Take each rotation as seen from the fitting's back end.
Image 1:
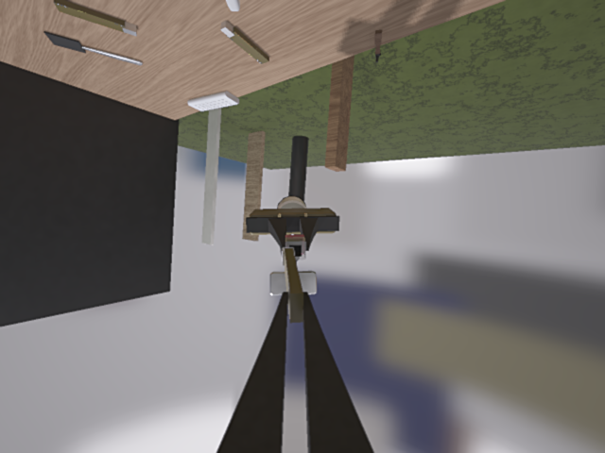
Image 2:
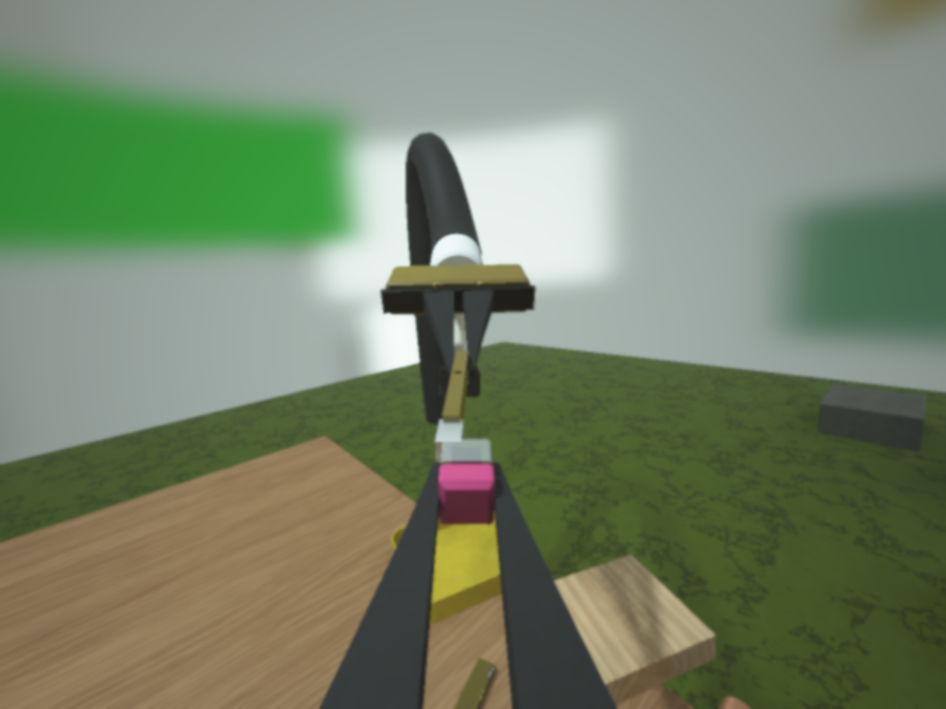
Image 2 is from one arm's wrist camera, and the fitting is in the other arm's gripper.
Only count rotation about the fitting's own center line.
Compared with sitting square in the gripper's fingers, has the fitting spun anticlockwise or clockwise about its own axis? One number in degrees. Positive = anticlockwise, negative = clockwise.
0

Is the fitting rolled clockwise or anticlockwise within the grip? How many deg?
0°
